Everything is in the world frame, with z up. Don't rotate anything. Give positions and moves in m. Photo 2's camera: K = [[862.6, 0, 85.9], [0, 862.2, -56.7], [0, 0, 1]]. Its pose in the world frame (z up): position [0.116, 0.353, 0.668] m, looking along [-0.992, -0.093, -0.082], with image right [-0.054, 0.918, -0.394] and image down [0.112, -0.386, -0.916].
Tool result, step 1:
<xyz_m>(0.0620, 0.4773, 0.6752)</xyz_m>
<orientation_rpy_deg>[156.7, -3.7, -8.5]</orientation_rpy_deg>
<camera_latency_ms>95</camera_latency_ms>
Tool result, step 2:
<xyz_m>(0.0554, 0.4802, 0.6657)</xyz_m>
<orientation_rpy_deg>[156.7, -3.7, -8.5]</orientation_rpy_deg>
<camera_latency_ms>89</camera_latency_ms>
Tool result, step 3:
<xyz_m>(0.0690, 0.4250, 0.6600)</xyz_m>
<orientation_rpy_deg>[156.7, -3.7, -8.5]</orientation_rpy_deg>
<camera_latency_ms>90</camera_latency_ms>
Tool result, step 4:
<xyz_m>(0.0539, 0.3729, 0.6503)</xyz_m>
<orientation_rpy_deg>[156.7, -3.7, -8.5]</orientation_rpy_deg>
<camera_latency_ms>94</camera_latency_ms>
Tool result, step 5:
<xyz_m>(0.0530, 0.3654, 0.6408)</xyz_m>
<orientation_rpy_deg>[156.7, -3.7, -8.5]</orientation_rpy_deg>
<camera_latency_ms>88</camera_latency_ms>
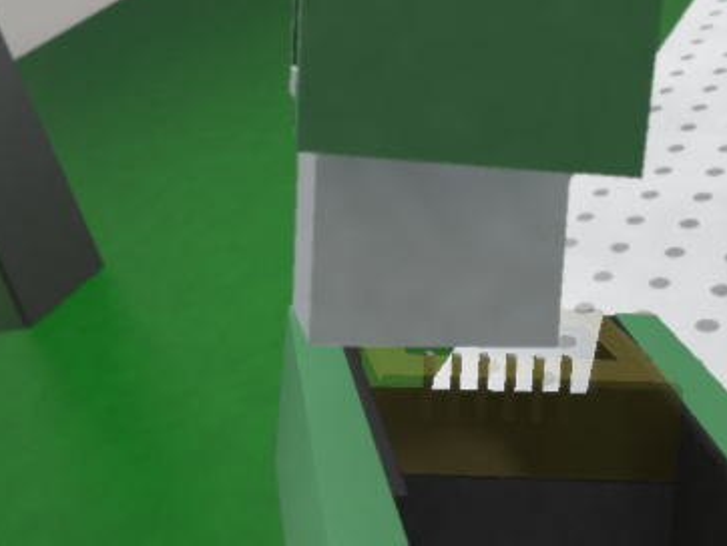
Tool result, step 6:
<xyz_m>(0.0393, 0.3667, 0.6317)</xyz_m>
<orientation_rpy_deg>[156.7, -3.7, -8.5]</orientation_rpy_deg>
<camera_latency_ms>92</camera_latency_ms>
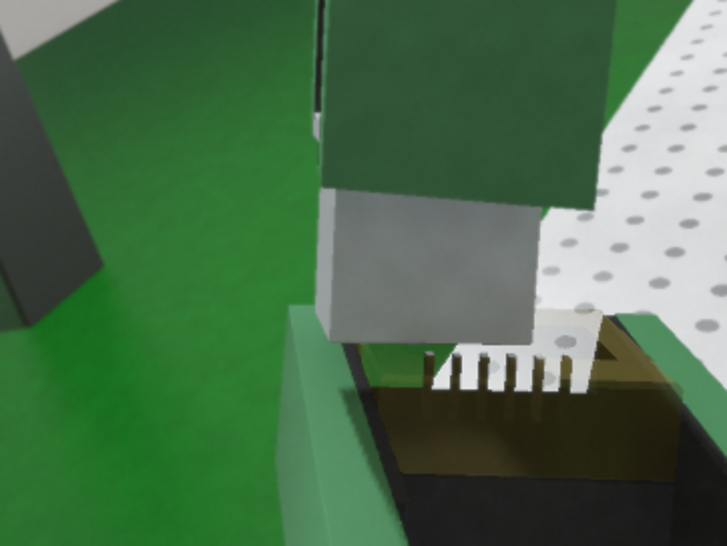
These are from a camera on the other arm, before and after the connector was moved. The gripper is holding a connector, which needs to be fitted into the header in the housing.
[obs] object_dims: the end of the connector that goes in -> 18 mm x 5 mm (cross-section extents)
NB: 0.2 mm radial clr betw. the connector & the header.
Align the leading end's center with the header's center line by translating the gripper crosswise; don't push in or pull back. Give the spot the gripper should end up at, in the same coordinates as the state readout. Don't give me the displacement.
(0.0387, 0.3735, 0.6287)
